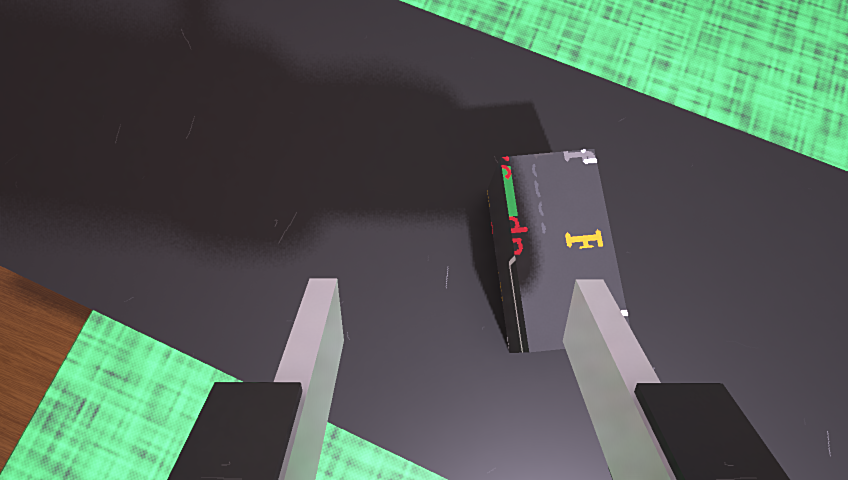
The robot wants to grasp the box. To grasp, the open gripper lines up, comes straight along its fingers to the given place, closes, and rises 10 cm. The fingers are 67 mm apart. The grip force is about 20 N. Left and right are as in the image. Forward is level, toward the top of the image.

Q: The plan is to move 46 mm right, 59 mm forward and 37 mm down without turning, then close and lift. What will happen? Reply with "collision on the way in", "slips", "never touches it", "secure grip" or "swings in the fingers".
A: secure grip
